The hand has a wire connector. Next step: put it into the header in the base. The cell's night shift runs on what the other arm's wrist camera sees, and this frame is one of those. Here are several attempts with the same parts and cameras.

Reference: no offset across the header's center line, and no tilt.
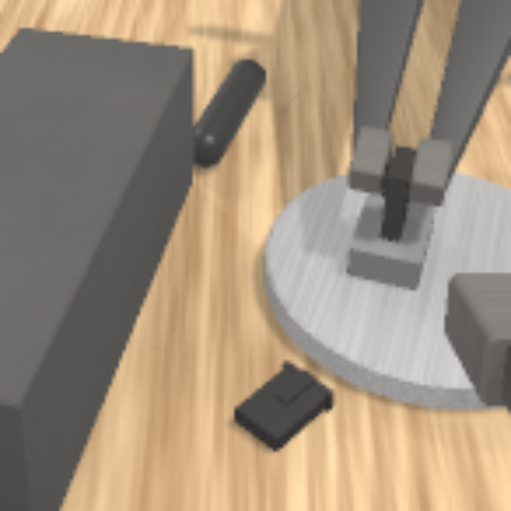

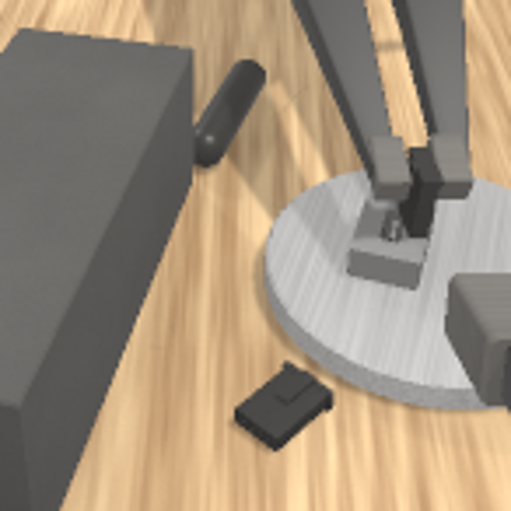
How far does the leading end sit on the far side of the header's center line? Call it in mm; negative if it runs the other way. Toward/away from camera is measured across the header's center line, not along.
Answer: 2
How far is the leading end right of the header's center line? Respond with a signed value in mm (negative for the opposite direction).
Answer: 4
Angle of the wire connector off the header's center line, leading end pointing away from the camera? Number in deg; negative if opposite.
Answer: 3

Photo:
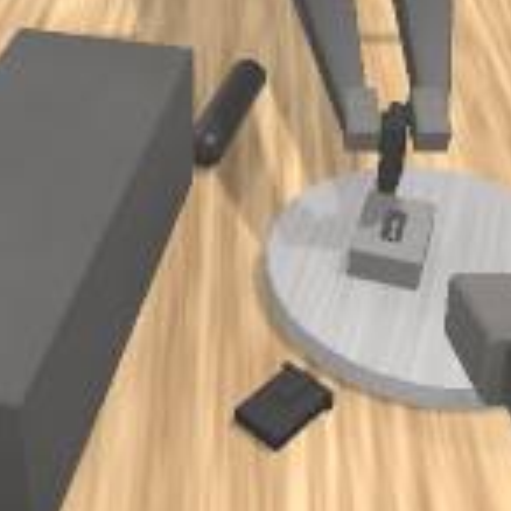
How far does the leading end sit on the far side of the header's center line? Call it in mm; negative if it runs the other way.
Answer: 5
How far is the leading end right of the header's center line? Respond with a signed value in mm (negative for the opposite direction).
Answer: -3
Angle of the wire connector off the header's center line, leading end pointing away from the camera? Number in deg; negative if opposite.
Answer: -2

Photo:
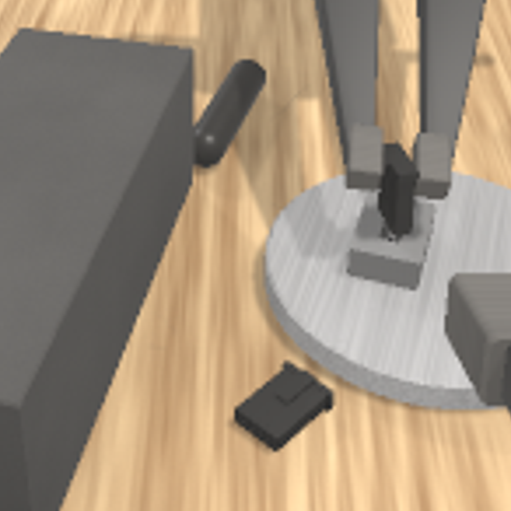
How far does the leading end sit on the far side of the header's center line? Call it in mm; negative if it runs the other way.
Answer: 0
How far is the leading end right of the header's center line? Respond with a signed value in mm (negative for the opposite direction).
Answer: 0
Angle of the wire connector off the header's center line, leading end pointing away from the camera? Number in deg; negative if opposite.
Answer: -1

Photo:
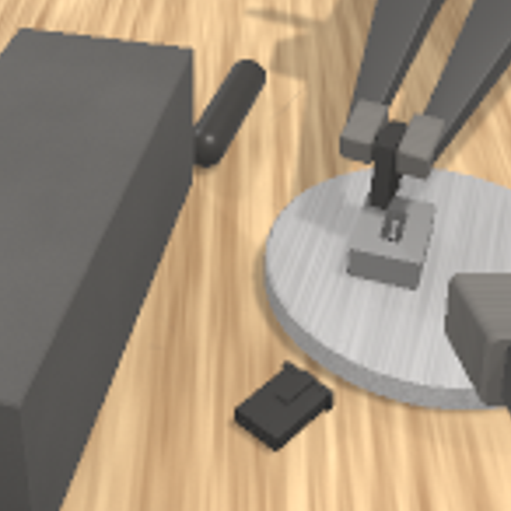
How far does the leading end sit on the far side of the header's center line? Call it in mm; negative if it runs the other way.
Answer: 11
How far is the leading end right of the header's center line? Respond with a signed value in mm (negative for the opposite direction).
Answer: -3
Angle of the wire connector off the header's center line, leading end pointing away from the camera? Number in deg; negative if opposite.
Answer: -2
